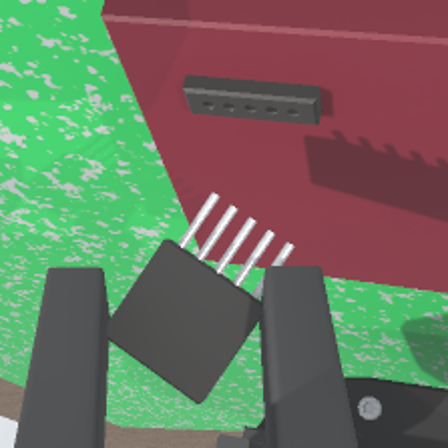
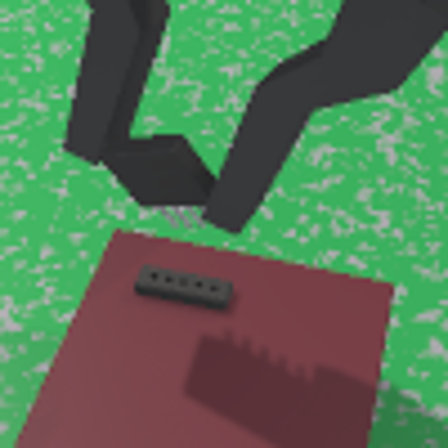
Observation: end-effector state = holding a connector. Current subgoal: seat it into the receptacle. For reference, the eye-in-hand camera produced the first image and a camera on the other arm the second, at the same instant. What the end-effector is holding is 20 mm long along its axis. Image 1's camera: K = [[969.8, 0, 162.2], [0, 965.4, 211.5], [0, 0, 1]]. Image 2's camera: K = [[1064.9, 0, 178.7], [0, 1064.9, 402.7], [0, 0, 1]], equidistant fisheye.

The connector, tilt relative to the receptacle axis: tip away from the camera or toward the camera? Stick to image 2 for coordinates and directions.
away
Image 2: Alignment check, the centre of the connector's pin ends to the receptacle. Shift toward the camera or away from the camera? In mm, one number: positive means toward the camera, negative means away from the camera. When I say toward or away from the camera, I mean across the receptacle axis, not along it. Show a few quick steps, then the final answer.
Image 2: tip at [202, 225], receptacle at [183, 281]
Image 1: tip at [253, 219], receptacle at [250, 108]
Let g be the gap along the axis, d the offset away from image 2's camera, and s the offset to the right in image 2
s ≈ 2.5 mm
In image 2 it looks 9.0 mm out along the axis: 0.74 g + 0.67 d - 0.01 s = 9.0
In image 1 it looks 12.1 mm out along the axis: 0.87 g - 0.45 d - 0.21 s = 12.1
Solving: g = 13.7 mm, d = -1.6 mm
So: -1.6
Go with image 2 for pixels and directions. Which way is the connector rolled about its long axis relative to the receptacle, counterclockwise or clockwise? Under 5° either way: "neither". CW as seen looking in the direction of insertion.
clockwise
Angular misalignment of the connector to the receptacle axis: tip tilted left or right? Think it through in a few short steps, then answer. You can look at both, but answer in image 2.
Tip at [202, 225]
20 mm back along its center line: [140, 146]
If it were straight, that would be at [209, 119]
The difference has a component of 67.6 px left
At about 6.92 px/mm, that's 67.6 / 6.92 = 9.8 mm
Its back end leans asin(9.8 / 20) = 29° that way, so its tip points right
So: right
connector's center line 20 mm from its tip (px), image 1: [153, 365]
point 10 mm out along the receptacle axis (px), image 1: [234, 183]
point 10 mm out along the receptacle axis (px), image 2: [186, 236]
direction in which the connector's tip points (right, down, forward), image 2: [0.47, 0.46, 0.76]
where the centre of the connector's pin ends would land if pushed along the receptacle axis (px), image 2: [198, 289]
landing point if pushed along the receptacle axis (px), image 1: [274, 115]
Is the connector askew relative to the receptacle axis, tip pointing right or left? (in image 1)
right
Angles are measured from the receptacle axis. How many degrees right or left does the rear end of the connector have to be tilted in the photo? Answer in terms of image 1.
22° right.
